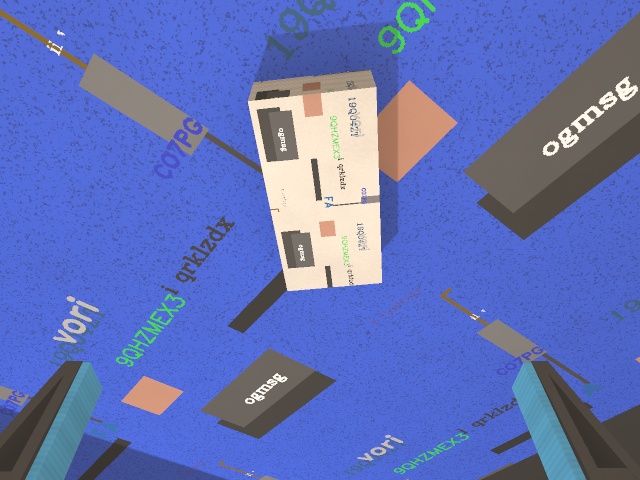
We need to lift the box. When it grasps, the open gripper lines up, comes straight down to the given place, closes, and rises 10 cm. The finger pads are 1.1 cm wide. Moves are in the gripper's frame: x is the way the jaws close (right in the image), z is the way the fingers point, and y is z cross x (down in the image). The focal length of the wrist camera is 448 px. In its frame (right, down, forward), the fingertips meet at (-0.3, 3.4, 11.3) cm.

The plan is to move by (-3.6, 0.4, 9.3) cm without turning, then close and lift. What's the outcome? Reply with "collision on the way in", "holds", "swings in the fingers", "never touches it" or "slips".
collision on the way in

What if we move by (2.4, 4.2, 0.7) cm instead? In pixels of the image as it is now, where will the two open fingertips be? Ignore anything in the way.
(217, 435) and (544, 434)

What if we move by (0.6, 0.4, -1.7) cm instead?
(99, 447) and (562, 444)

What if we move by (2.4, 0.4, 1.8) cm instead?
(210, 329) and (573, 330)

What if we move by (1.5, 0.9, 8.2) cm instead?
(217, 218) and (475, 220)

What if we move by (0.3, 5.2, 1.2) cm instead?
(162, 437) and (470, 436)

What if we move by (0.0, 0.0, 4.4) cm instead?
(148, 260) and (468, 261)

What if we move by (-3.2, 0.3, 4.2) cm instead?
(51, 271) and (374, 272)
